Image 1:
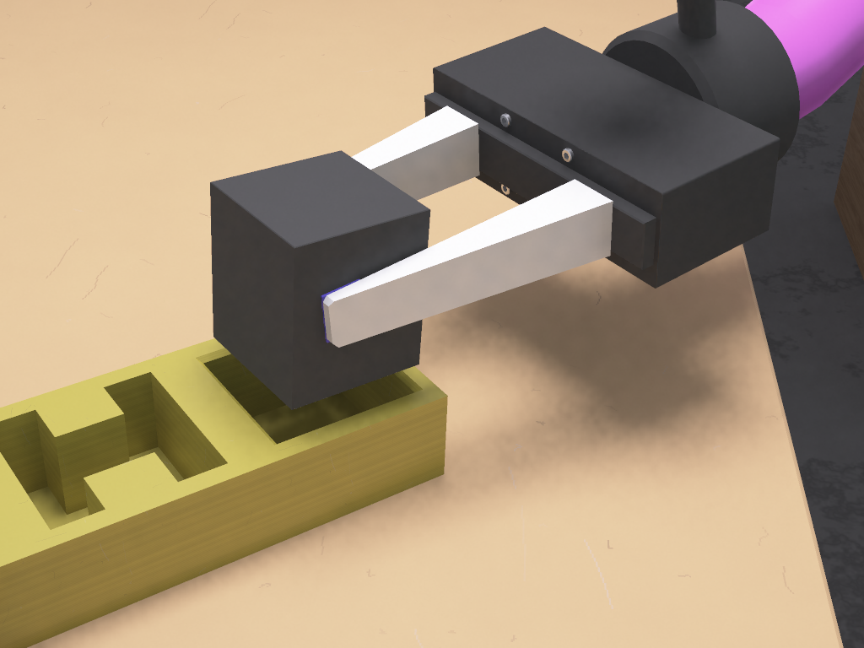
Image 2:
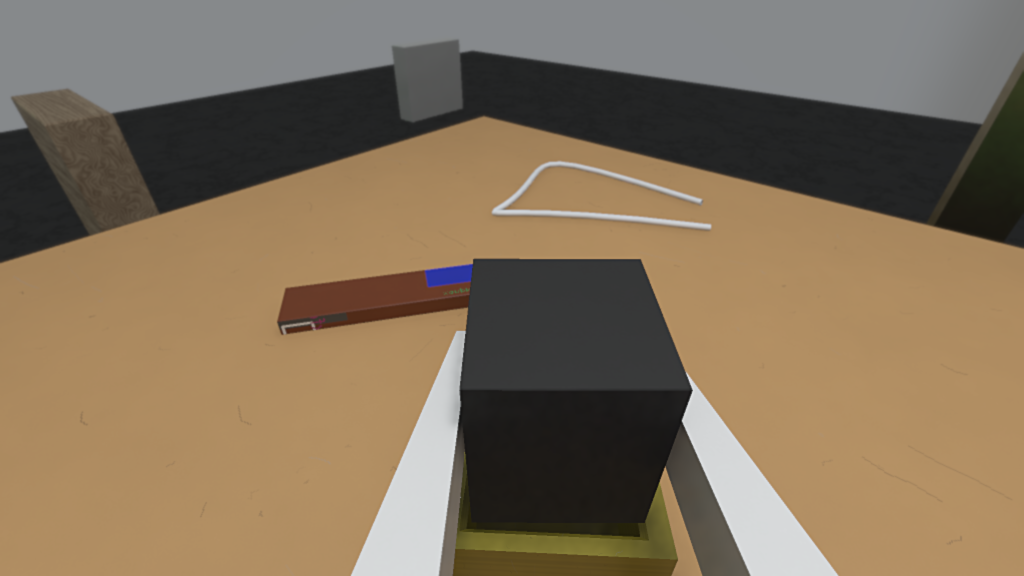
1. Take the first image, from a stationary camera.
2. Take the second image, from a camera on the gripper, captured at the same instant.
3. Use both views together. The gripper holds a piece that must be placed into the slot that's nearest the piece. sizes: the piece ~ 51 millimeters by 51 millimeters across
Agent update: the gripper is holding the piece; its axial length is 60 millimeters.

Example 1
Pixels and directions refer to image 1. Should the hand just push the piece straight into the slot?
Not yet. Tilt the piece's tail end 2.1 degrees to the left, pivoting on its bottom. Twist it 2.7 degrees clockwise, as seen from its tail end. Shift the piece 2.8 mm to the left and 1.4 mm toward the viewer. Then push it straight in.
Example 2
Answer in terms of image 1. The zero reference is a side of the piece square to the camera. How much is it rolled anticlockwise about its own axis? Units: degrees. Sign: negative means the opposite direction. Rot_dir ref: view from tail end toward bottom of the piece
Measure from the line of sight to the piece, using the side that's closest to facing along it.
33.6
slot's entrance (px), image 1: [307, 373]
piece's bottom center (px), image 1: [315, 351]
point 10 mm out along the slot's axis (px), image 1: [307, 349]
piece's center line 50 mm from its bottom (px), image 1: [318, 222]
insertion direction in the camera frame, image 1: [-0.03, 0.83, 0.55]
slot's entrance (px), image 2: [550, 454]
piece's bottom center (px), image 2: [551, 447]
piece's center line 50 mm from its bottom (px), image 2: [562, 339]
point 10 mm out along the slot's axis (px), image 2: [552, 436]
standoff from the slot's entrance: 8.3 mm
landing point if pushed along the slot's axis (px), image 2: [550, 462]
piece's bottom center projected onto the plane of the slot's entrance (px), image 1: [315, 370]
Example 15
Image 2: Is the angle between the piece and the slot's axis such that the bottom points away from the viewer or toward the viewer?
away
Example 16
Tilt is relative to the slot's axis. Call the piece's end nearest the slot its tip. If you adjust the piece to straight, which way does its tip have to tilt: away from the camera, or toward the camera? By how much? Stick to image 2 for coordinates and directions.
Toward the camera, 2.6 degrees
